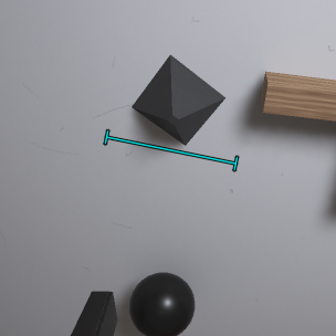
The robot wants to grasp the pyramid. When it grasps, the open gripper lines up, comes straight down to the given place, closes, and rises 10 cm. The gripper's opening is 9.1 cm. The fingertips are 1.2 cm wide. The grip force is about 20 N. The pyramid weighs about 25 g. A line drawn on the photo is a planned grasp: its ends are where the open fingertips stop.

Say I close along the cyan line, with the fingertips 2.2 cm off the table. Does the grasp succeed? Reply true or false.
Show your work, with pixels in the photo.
Open fingertips: (106, 137) and (235, 163)
Way in: clear.
Between the pads: nothing. They close 0.9 cm to the side of it.
Answer: false
